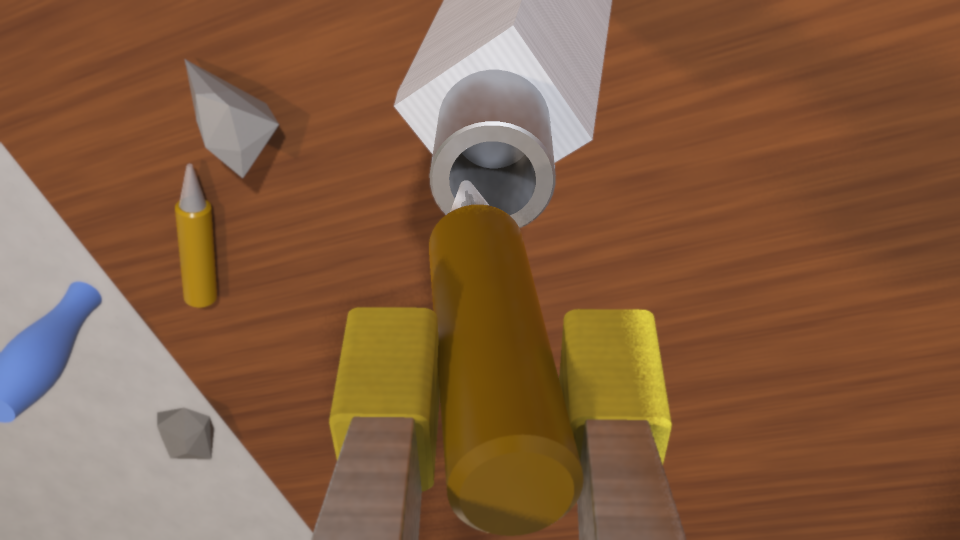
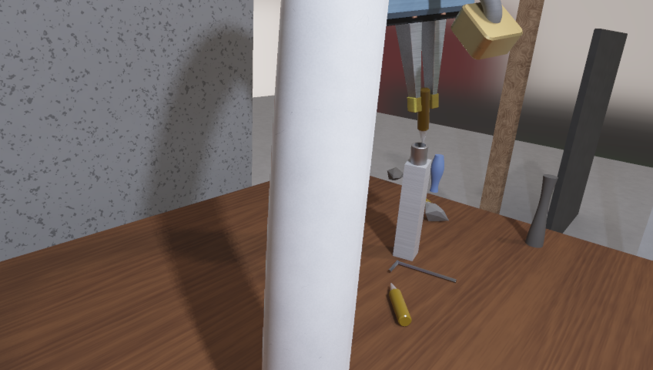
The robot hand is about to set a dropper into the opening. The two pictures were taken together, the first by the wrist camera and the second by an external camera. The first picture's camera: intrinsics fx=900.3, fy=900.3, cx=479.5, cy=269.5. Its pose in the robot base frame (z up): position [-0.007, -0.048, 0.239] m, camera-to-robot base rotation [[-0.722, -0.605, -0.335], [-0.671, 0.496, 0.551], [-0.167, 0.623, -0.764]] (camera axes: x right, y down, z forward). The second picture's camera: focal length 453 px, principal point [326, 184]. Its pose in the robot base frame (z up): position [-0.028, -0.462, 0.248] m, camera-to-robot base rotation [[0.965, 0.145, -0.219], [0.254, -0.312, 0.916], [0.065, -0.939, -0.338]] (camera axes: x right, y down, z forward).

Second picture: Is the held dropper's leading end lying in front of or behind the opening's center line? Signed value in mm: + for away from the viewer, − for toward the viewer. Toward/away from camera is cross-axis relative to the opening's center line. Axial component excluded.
+2.6

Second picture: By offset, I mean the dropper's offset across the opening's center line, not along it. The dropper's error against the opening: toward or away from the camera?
Away

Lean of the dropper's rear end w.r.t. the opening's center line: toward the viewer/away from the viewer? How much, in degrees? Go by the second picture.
5° toward

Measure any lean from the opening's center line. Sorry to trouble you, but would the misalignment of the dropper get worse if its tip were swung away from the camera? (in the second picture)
Yes

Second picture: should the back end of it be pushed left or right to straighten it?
right

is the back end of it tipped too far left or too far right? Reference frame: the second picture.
left

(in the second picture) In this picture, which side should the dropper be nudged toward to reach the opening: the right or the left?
It should be nudged toward the left.
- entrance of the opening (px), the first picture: [492, 180]
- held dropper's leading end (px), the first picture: [466, 185]
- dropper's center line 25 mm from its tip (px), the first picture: [481, 278]
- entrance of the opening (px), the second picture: [419, 144]
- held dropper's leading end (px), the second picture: [422, 142]
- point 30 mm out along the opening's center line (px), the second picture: [422, 118]
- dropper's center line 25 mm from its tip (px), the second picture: [423, 121]
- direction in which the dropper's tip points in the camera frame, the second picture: [0.09, 0.83, 0.55]
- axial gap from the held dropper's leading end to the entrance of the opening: 1.3 mm
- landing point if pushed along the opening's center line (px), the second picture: [422, 144]
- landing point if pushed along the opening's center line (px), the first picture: [466, 181]
